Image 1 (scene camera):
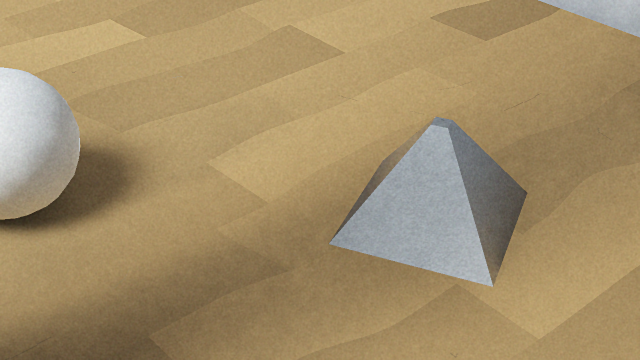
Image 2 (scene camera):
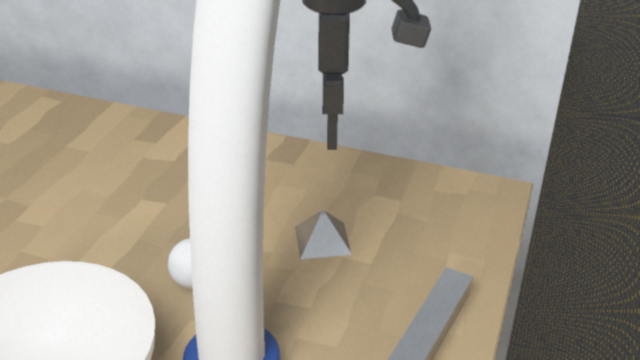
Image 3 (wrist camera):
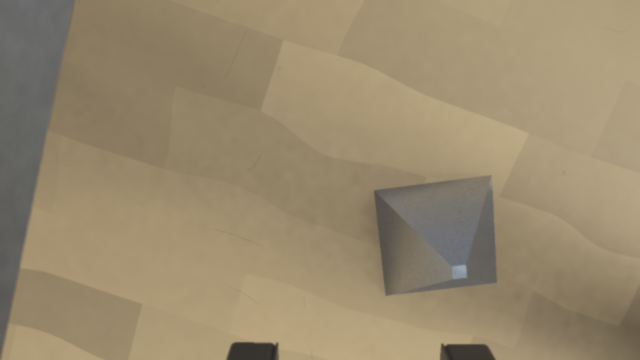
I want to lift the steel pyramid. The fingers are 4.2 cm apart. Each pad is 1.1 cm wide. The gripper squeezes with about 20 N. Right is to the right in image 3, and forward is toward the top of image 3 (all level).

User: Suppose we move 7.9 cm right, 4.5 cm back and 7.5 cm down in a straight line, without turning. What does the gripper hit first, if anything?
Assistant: Nothing
